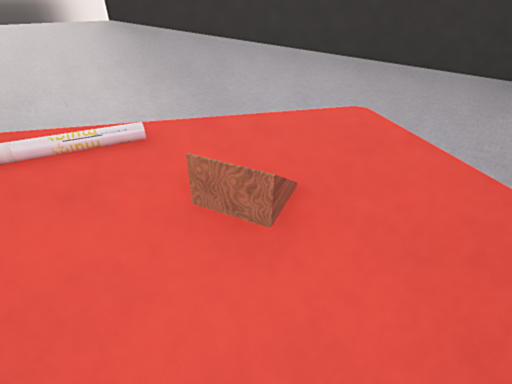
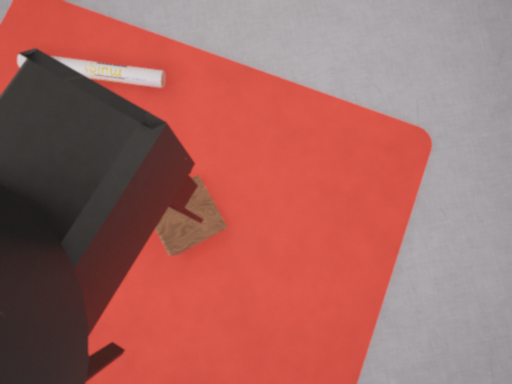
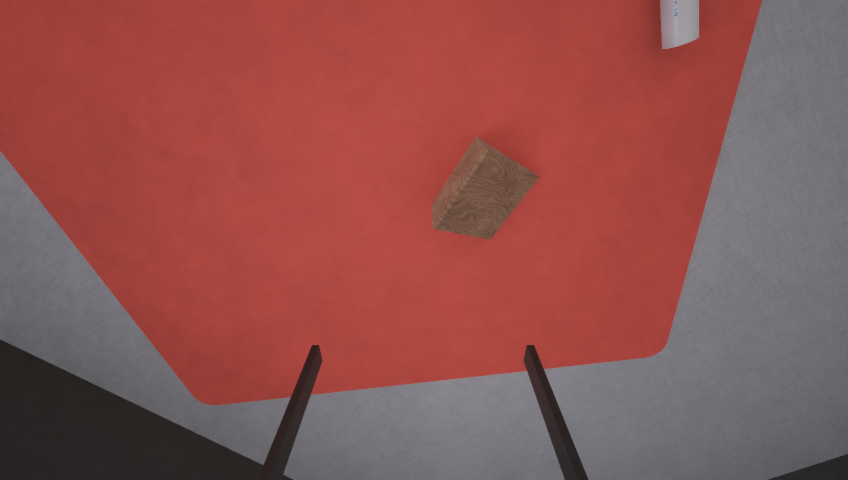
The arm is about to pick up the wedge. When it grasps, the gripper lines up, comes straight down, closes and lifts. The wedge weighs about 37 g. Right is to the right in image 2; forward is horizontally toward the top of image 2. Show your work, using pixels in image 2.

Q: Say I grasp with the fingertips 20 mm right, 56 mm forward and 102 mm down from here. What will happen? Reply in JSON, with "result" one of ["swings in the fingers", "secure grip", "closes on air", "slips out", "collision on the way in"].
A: Open fingertips: [186, 250] and [236, 168]
Their height above the table: 18 mm
Way in: a finger hits the wedge at [177, 250].
Answer: {"result": "collision on the way in"}
